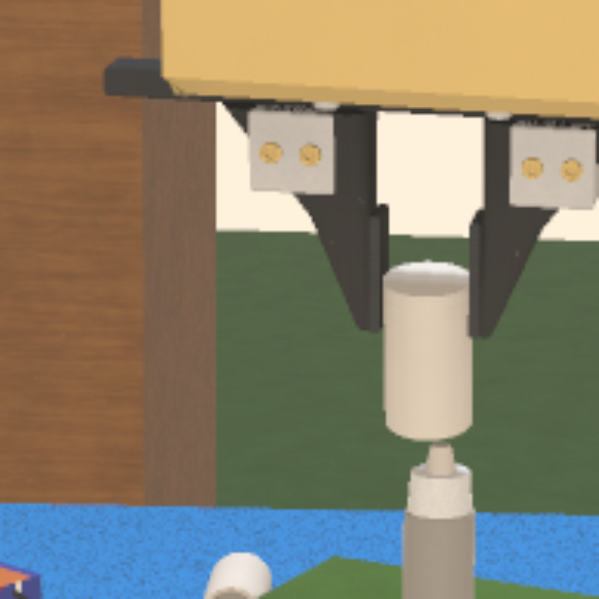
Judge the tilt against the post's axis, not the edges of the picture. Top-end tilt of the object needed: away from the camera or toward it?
The top end needs tilting 11.8° away from the camera.

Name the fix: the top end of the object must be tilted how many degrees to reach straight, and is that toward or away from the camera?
11.8 degrees away from the camera

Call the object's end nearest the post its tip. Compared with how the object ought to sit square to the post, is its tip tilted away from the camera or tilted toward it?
Away from the camera

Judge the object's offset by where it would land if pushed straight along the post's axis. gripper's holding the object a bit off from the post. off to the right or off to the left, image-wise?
to the left

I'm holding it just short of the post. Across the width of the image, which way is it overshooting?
To the left.
